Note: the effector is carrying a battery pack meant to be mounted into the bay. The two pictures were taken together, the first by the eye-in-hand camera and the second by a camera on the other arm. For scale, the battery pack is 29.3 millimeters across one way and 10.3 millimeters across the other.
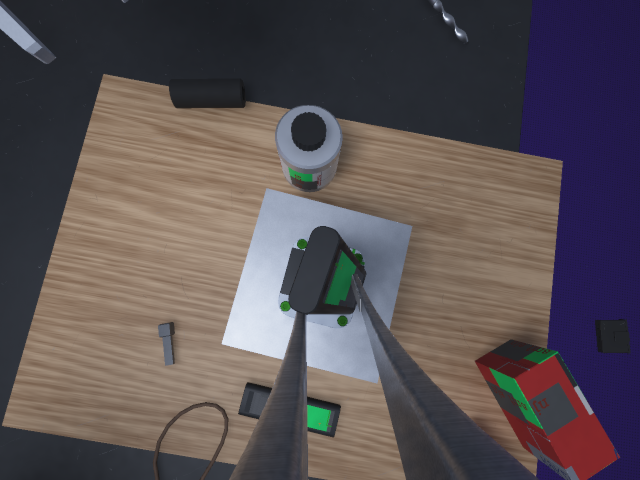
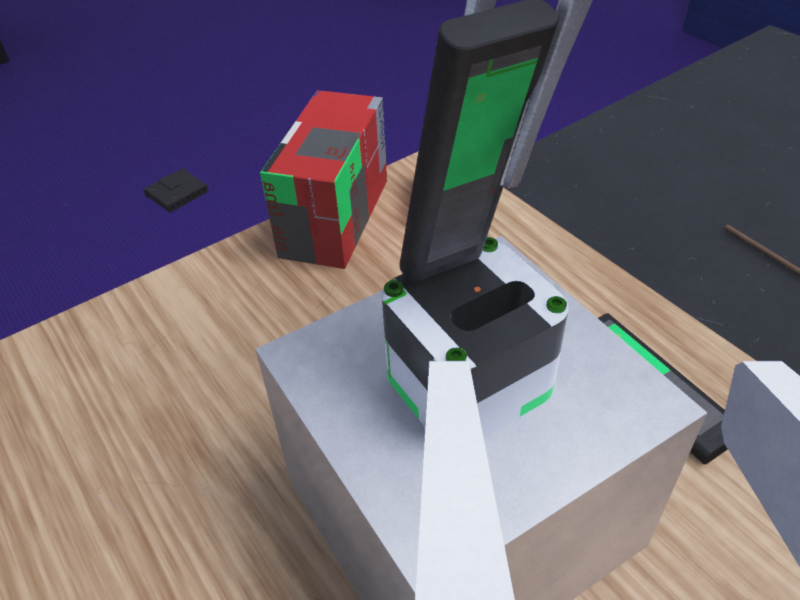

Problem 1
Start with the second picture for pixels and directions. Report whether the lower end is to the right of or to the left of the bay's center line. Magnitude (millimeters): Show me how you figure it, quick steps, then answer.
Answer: Lower end at (440, 259), bay at (492, 304)
Gap along the axis ≈ 3.0 mm
Pushed straight in, it lands at (440, 265)
Its miss has a component of 53.8 px to the left
Scale that way ≈ 3.08 px/mm
Offset = 53.8 / 3.08 = 17.5 mm
Answer: 17.5 mm left
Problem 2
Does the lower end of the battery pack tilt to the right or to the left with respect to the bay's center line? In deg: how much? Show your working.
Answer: Lower end at (440, 259)
50 mm back along its center line: (467, 155)
If it were straight, that would be at (441, 127)
The difference has a component of 26.9 px to the right
At about 3.6 px/mm, that's 26.9 / 3.6 = 7.5 mm
Its top leans asin(7.5 / 50) = 9° that way, so its lower end points to the left
Answer: 9° left
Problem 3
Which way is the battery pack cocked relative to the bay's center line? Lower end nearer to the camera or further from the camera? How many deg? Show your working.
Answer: If it were straight, the battery pack would be seen about 48° from end-on
It's seen about 36° from end-on
Its top leans 48 - 36 = 12° nearer to the camera, so its lower end points further from the camera
Answer: 12° further
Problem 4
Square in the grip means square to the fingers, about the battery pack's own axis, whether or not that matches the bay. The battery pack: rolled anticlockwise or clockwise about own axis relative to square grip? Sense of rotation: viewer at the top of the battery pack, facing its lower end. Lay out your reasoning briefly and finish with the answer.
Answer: Across its lower end, its midline runs from (402, 273) to (477, 245)
Square in the fingers, that would run from (413, 285) to (466, 234)
So it's rolled about 23° clockwise
Answer: clockwise
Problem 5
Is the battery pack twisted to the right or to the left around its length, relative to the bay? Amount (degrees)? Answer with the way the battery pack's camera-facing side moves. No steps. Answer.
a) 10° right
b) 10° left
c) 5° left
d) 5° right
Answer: c
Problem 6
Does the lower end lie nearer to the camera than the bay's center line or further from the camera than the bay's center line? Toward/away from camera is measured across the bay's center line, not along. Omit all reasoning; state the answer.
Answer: further
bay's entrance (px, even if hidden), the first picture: (311, 284)
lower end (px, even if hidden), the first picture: (352, 289)
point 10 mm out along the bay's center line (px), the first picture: (311, 284)
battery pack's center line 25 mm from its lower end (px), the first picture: (346, 286)
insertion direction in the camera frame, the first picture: [-0.04, 0.12, 0.99]
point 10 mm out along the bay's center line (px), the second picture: (494, 282)
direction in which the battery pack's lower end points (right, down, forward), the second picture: [-0.10, 0.52, 0.85]
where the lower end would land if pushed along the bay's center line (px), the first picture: (351, 289)
